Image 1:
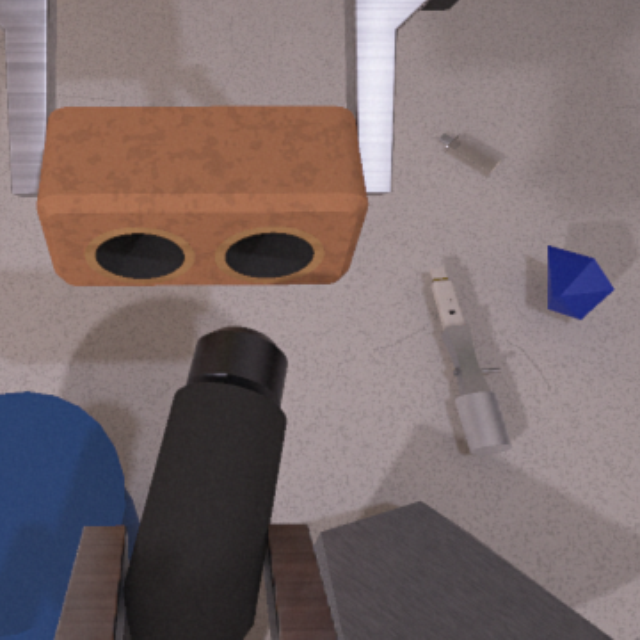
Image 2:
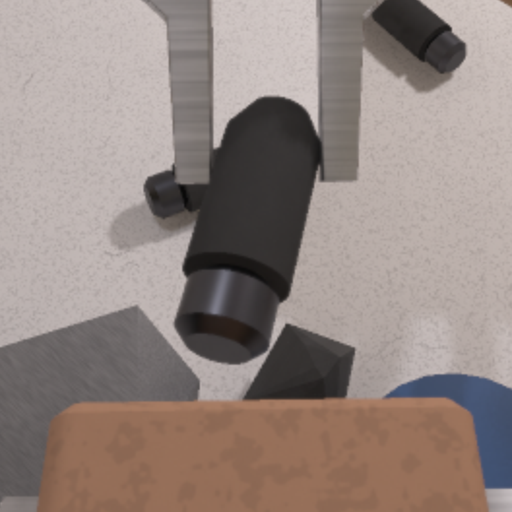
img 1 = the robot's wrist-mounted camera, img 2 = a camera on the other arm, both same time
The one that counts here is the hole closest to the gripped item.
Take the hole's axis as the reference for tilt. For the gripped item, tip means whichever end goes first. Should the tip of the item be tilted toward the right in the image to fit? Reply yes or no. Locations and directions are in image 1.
no
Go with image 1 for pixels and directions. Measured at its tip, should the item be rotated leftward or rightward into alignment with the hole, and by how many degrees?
Leftward, 12.9°
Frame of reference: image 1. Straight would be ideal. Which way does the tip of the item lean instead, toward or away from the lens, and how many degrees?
Away from the lens, 5.1°
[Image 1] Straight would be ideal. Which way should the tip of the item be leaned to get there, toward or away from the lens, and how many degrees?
Toward the lens, 5.1°
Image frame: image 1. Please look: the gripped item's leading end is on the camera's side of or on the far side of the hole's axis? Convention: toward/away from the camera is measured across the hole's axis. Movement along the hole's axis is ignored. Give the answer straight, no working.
Far side
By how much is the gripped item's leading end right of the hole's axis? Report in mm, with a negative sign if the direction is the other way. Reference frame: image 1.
-5.9
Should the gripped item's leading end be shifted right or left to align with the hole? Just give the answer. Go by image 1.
Right
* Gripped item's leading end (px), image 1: (244, 343)
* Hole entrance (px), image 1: (269, 256)
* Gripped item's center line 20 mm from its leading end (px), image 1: (223, 442)
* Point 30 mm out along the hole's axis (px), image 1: (279, 399)
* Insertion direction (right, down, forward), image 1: [-0.01, -0.81, 0.58]
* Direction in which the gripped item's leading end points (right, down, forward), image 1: [0.21, -0.75, 0.62]
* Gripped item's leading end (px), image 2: (217, 349)
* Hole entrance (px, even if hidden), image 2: (179, 441)
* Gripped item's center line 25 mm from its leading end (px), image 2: (249, 231)
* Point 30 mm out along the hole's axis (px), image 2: (187, 281)
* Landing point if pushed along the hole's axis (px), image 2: (215, 447)
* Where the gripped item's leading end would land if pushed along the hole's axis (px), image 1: (240, 264)
